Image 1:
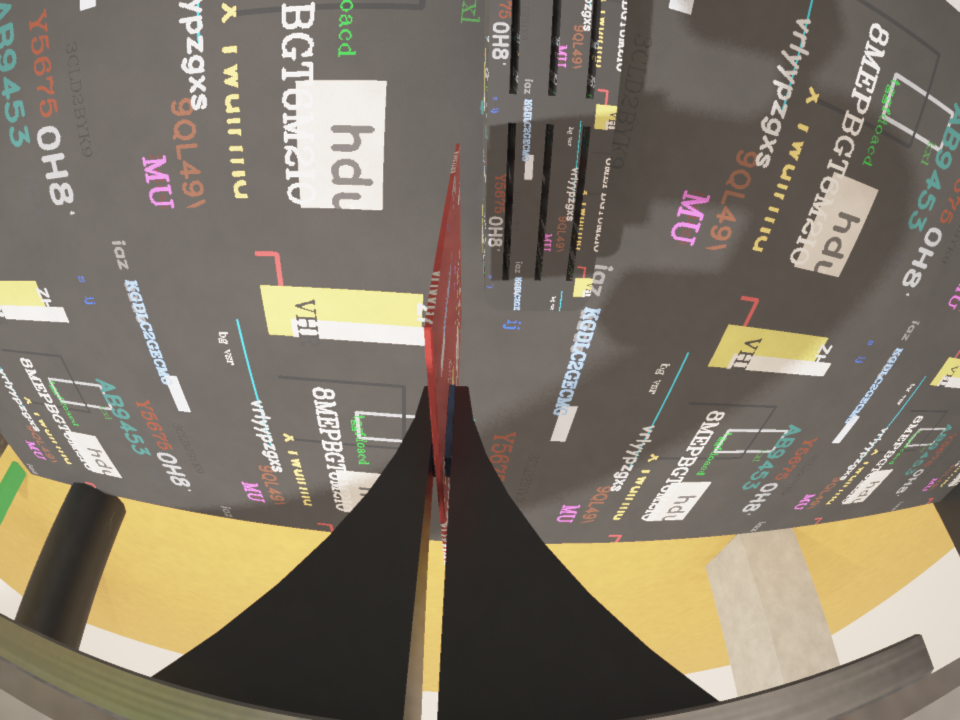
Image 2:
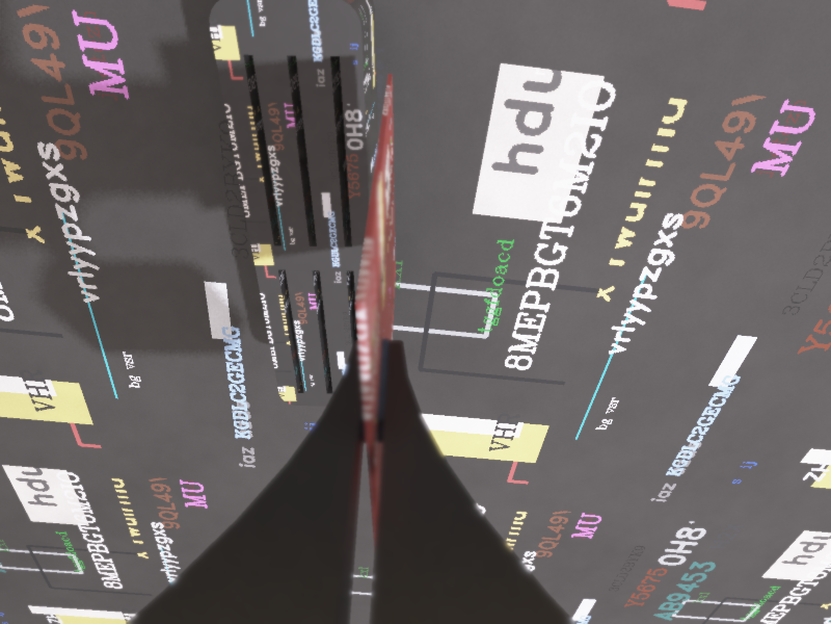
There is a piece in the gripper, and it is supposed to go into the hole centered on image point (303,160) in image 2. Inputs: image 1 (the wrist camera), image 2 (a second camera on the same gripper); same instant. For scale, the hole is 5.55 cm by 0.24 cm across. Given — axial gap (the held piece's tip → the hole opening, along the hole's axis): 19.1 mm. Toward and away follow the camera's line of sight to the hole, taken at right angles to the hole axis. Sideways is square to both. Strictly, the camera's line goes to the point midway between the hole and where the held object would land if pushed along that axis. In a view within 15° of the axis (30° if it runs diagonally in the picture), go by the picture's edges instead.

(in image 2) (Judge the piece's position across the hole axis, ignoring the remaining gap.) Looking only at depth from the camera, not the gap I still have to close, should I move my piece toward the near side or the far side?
Toward the far side.
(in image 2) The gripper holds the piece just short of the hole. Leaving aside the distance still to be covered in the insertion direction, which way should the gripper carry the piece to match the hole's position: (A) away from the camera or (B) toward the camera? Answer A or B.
A
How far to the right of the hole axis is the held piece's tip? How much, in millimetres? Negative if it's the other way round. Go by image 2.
24.5
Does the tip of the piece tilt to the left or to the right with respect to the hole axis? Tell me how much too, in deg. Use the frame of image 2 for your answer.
2 degrees left
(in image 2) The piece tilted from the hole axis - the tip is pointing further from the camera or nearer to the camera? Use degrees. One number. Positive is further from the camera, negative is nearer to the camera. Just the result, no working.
-2
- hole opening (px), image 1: (543, 207)
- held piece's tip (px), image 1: (459, 235)
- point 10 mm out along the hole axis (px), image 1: (548, 220)
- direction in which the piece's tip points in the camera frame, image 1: [0.00, -0.62, 0.79]
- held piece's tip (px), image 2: (392, 185)
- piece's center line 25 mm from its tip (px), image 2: (388, 233)
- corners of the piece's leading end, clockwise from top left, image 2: (388, 79), (392, 80), (395, 268), (392, 268)
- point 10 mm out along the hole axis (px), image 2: (296, 173)
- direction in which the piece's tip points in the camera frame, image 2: [0.00, -0.62, 0.79]
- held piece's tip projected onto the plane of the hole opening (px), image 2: (395, 159)
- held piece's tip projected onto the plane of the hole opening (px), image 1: (460, 209)
